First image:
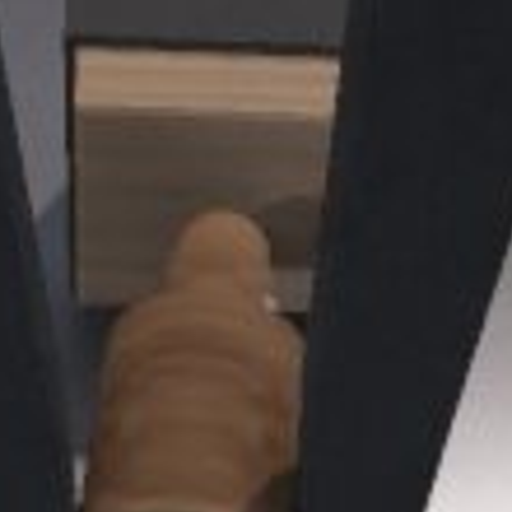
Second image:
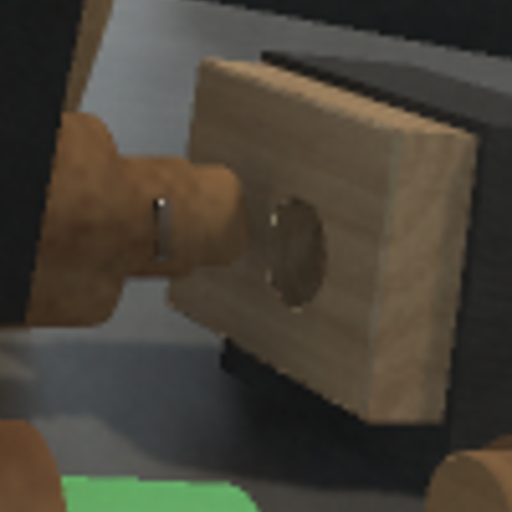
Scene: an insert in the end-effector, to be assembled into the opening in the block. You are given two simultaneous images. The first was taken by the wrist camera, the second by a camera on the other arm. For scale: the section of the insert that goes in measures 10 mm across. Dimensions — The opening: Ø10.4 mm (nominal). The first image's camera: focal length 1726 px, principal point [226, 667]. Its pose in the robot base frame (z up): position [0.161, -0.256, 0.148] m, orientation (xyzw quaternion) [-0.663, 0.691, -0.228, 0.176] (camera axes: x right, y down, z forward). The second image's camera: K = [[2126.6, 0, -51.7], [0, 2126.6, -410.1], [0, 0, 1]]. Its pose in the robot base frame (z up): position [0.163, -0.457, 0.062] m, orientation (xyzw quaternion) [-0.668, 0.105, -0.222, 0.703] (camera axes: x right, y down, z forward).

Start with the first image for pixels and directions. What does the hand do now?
Tilt the insert's tail end 6° right and 5° toward the camera, pivoting on its tip. Shift the insert 7.9 mm right and 2.4 mm away from the camera. Then slide it straight in.
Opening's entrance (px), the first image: [296, 234]
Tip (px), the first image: [222, 242]
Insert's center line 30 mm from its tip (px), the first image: [193, 478]
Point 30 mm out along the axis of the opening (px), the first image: [307, 448]
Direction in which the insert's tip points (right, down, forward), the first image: [0.10, -0.88, 0.47]
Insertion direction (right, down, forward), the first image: [-0.01, -0.84, 0.55]
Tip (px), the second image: [227, 215]
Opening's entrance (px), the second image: [295, 253]
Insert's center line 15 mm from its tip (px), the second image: [94, 218]
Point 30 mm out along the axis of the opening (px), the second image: [33, 238]
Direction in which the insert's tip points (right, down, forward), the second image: [0.95, 0.07, 0.31]
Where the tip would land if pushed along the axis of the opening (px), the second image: [254, 217]
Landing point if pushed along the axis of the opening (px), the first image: [222, 220]
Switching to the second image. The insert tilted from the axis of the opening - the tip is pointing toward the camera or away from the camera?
Toward
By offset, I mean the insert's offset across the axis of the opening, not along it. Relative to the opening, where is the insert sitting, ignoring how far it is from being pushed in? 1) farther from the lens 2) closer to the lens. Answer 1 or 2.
1
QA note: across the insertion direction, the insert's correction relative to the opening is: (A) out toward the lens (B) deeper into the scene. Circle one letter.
A
